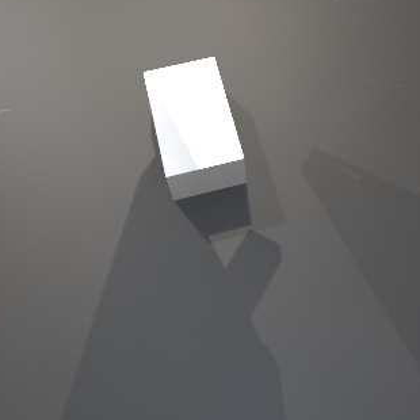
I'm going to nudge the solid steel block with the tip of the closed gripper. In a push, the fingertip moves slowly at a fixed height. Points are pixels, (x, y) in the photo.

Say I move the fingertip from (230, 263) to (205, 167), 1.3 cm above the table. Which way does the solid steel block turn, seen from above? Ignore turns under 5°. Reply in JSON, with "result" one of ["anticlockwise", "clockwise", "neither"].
{"result": "neither"}
